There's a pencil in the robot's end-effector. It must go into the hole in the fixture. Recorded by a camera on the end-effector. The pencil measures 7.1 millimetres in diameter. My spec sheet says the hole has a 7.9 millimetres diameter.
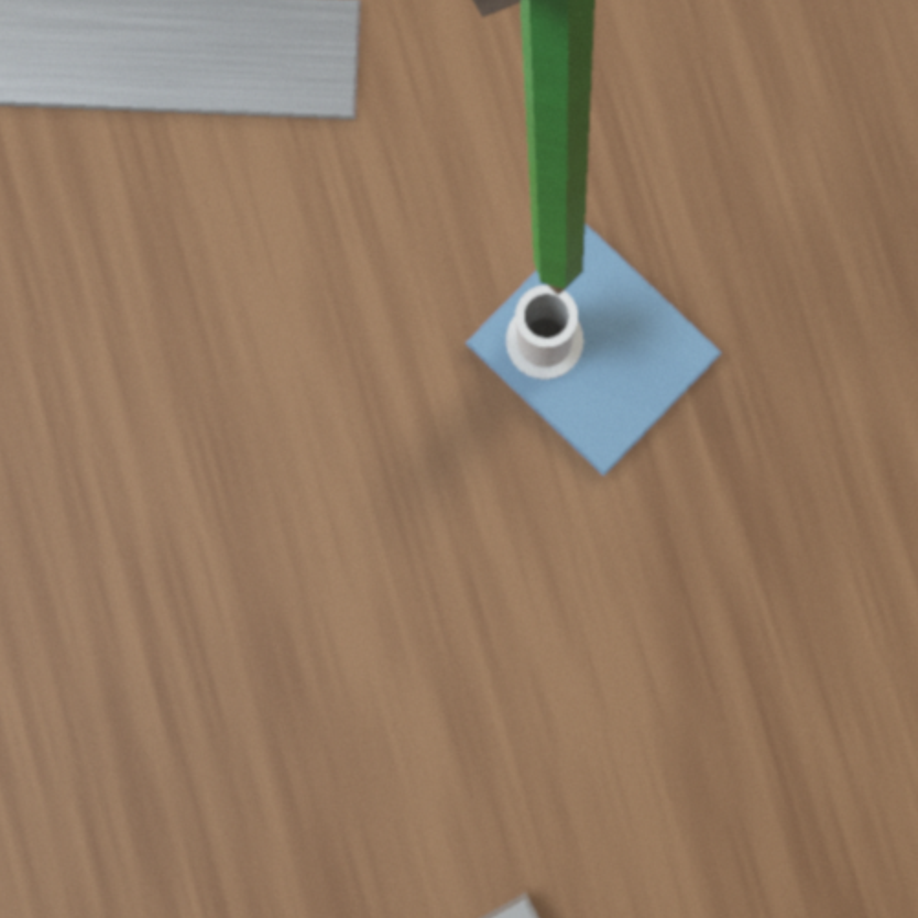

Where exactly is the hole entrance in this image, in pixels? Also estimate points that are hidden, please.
(546,316)
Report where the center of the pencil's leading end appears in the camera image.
(558,293)
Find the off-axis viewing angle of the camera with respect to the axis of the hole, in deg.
10
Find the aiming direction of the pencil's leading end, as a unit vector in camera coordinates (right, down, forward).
[-0.01, 0.23, 0.97]
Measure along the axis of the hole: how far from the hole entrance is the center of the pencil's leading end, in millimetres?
Unclear from nearly end-on: roughly 24 to 49 mm. A look from the side would help.
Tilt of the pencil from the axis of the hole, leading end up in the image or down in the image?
Down
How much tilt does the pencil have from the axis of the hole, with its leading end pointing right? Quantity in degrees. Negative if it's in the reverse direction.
+1
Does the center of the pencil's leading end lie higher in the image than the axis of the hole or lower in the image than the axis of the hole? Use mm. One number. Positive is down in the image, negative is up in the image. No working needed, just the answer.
+2.8
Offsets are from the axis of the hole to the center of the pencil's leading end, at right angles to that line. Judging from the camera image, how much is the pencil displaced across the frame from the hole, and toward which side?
1.3 mm toward the right
